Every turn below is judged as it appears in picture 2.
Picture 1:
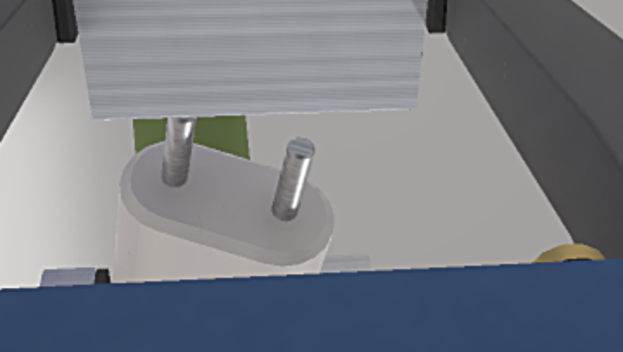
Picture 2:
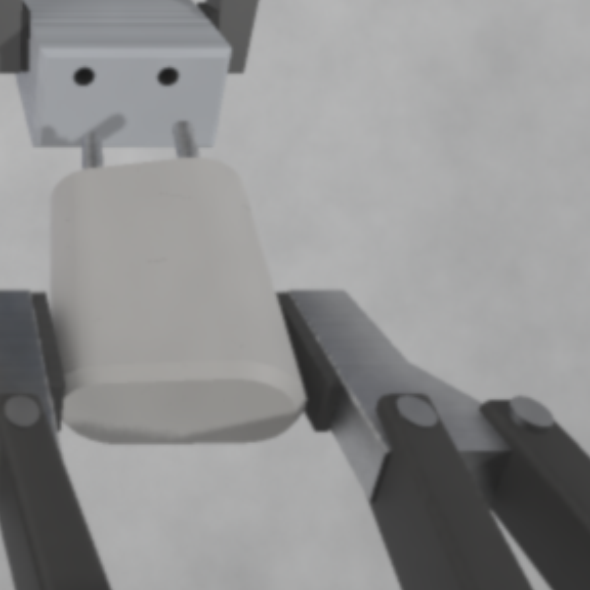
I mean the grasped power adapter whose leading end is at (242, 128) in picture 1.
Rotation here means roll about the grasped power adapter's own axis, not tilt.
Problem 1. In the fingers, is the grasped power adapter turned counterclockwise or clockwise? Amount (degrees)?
Counterclockwise, 17°

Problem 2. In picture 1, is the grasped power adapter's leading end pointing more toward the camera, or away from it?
Toward

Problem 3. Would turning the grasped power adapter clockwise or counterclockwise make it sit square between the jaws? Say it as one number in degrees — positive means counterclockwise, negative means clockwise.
-17

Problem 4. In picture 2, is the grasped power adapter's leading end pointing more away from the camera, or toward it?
Away
